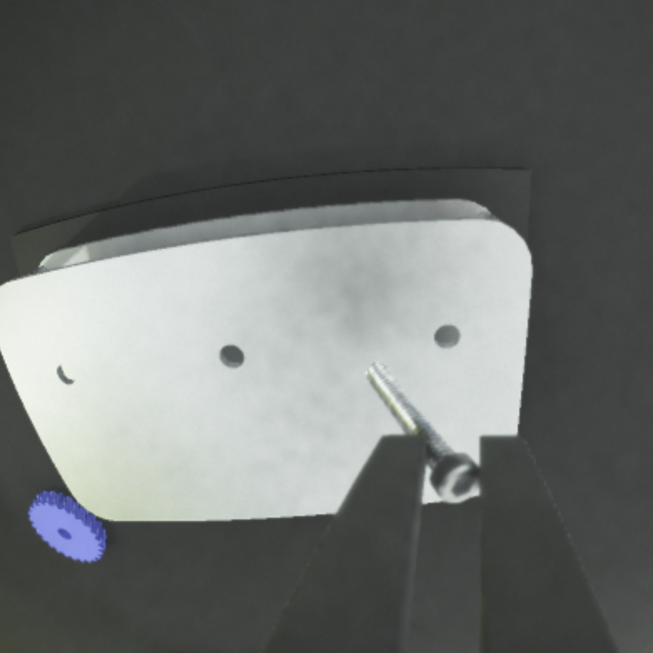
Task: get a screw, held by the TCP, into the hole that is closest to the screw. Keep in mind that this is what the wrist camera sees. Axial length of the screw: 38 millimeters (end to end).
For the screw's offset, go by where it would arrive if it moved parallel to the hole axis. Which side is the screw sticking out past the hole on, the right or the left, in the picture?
left
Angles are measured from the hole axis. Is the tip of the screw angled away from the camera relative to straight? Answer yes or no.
no
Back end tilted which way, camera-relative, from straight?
Away from the camera.
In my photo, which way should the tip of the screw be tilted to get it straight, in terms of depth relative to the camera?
Away from the camera
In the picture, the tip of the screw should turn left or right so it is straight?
right
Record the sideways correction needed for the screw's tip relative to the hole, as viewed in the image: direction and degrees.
Right, 17°
